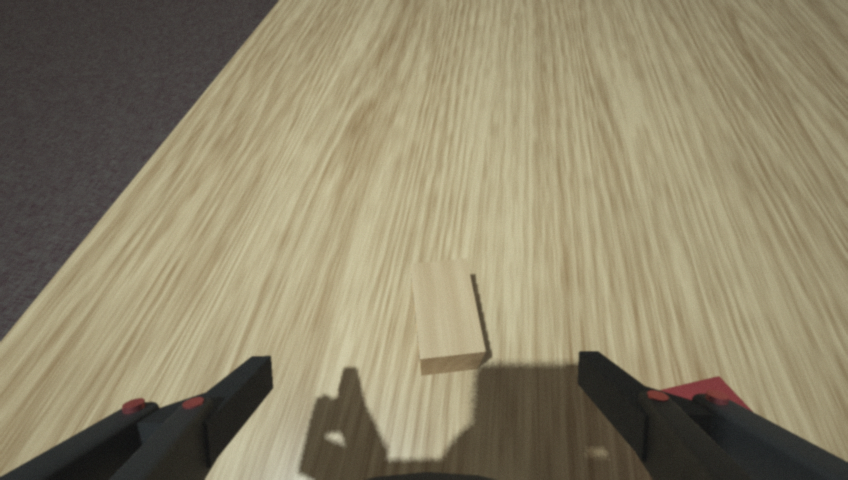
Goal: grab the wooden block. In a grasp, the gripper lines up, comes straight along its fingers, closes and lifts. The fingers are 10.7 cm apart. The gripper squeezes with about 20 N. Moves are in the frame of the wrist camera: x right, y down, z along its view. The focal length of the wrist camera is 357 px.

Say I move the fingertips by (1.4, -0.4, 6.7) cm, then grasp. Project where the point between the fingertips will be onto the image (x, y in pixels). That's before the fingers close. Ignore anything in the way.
(450, 317)

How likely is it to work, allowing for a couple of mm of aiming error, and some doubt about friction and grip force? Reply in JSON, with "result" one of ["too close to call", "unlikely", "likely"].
{"result": "likely"}
